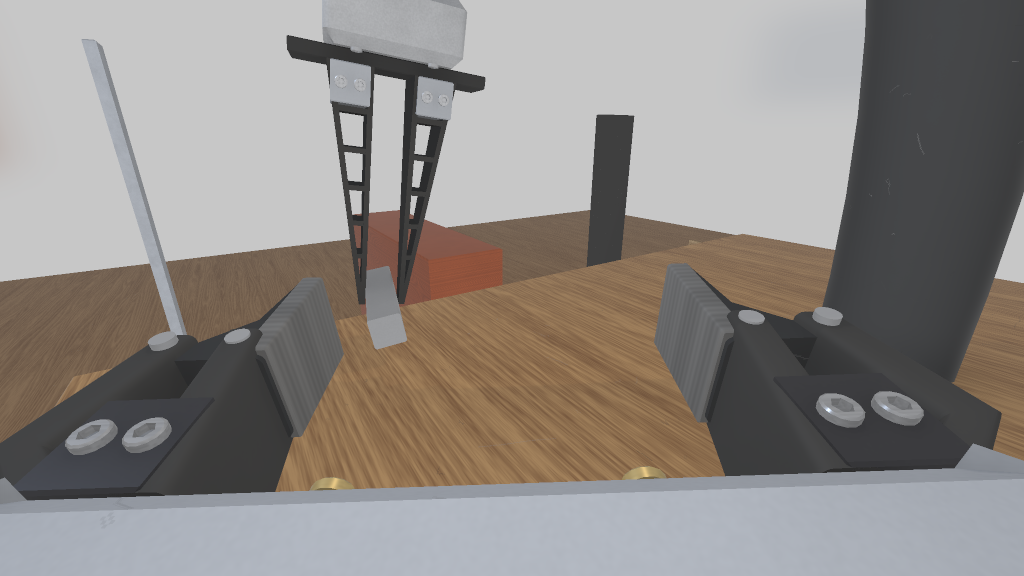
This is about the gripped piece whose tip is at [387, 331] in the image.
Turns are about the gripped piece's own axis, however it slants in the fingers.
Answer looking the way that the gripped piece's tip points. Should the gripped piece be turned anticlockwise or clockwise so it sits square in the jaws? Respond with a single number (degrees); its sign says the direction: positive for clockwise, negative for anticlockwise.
-17
